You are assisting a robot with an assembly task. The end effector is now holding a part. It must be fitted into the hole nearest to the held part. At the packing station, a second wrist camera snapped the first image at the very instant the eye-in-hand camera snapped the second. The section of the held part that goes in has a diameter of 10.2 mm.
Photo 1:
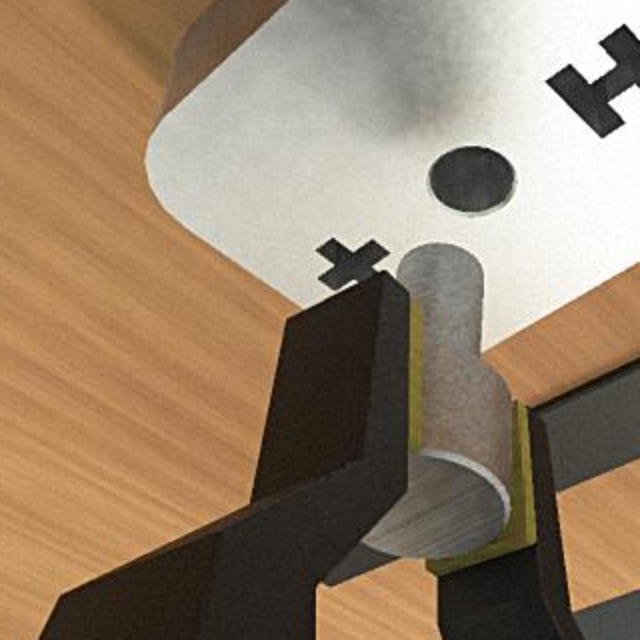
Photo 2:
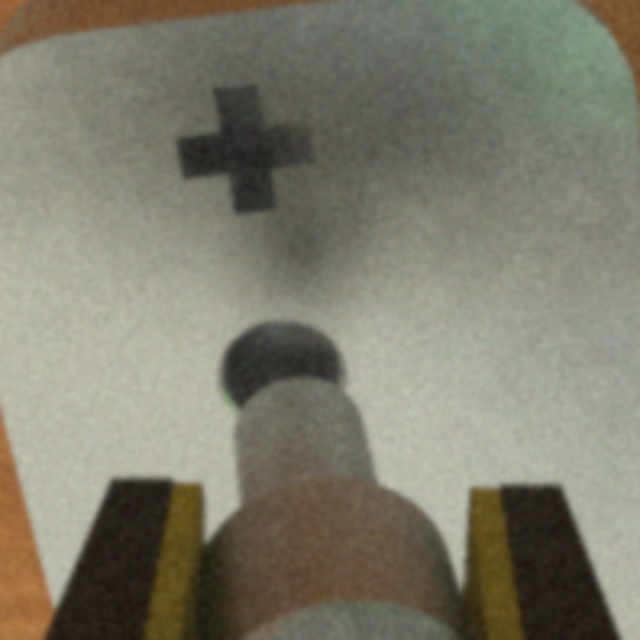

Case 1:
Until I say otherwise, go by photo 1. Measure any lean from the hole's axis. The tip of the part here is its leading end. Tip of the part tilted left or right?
Right
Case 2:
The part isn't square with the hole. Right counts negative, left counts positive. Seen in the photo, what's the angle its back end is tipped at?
3°
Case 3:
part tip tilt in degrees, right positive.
3
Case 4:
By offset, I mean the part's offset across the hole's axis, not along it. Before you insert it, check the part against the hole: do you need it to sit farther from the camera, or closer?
Closer
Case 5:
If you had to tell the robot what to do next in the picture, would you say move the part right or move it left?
I'd say move it right.
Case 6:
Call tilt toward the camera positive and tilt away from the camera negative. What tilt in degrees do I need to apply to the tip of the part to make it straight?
+4°
